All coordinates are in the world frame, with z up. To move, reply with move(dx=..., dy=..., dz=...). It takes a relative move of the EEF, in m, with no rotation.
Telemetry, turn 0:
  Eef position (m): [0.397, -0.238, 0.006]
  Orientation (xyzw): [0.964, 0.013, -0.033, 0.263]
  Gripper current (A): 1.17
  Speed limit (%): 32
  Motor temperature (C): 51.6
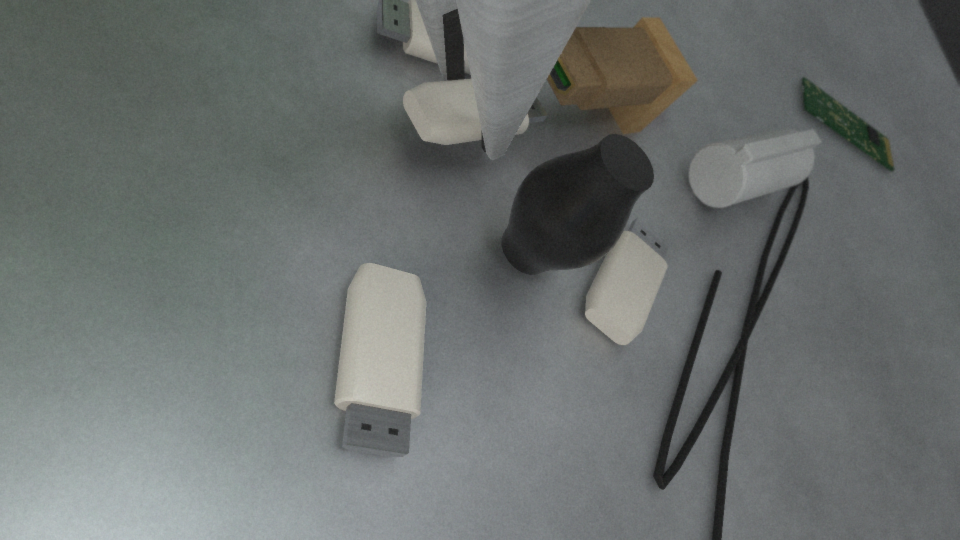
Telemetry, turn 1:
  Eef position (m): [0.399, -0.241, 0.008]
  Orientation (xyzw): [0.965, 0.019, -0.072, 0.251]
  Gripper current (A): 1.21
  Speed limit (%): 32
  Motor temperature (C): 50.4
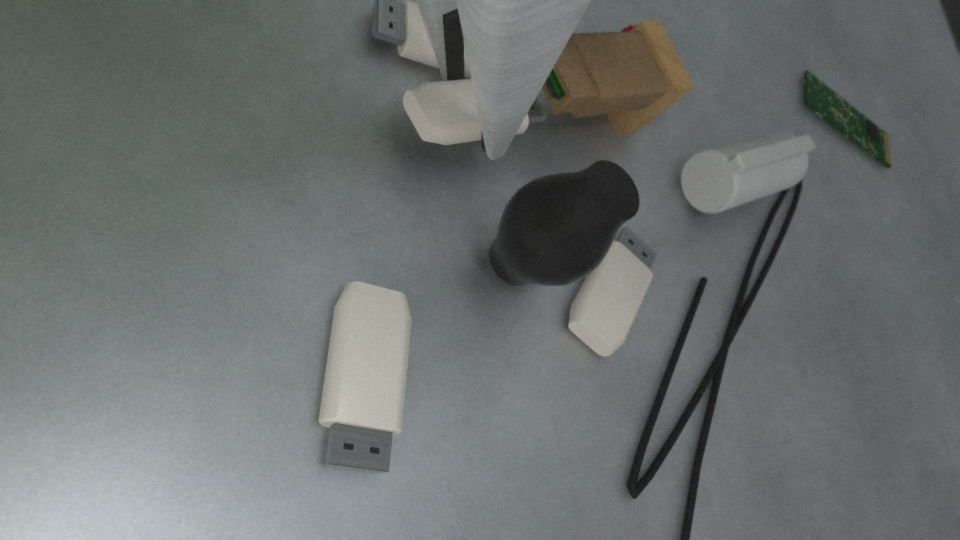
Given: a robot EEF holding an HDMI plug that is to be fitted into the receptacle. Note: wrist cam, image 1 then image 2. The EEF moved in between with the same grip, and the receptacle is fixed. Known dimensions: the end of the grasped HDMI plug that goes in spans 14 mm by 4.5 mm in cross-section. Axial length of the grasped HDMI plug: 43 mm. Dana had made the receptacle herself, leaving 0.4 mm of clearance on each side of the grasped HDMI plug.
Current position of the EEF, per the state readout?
[0.399, -0.241, 0.008]
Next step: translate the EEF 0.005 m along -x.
move(dx=-0.005, dy=0.000, dz=0.000)
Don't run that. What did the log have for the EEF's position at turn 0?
[0.397, -0.238, 0.006]
